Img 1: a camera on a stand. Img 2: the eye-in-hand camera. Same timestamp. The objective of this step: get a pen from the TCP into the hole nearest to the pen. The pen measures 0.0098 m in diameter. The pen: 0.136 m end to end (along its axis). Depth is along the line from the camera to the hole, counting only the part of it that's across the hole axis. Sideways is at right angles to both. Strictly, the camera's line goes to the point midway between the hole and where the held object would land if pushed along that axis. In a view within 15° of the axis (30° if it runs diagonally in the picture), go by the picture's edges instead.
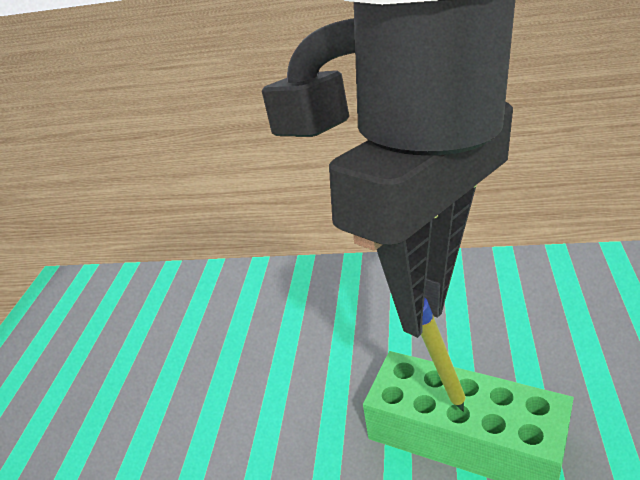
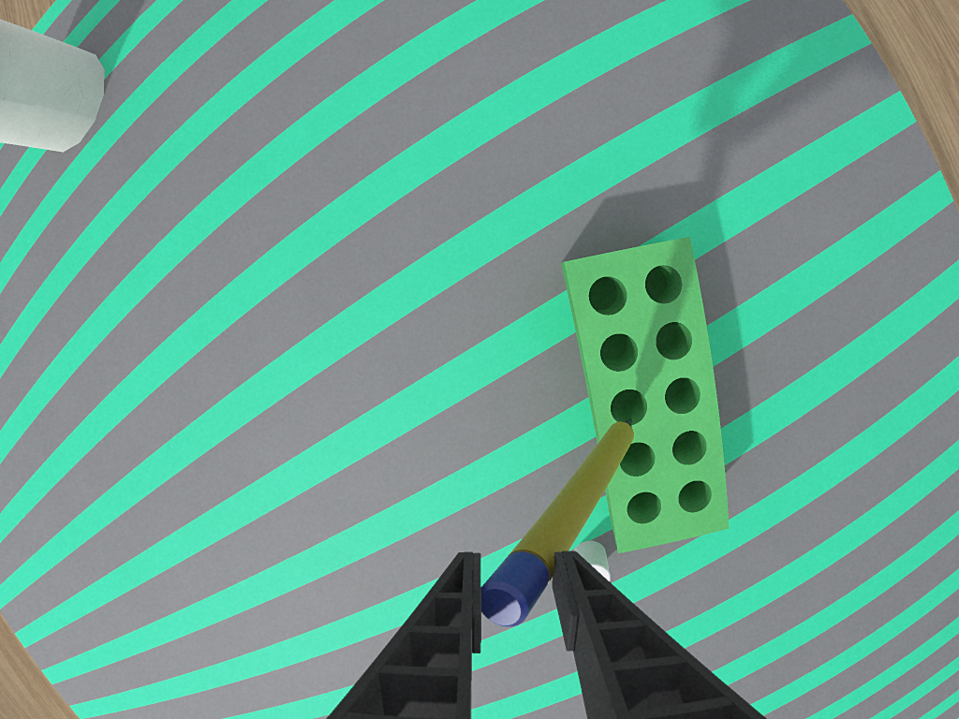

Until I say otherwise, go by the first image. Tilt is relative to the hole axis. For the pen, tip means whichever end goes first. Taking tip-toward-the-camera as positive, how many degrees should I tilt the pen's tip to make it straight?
15 degrees

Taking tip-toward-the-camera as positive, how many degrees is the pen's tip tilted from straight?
-15 degrees

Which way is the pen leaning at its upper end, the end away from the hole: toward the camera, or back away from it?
Toward the camera

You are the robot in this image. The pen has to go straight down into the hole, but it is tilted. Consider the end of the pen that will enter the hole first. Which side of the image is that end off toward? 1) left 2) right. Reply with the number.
2

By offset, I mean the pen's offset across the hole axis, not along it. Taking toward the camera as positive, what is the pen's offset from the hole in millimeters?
1.8 mm

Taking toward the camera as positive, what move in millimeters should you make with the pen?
-1.8 mm

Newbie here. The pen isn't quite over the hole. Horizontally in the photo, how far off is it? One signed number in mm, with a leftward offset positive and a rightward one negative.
-3.3 mm

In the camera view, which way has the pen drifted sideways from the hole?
To the right
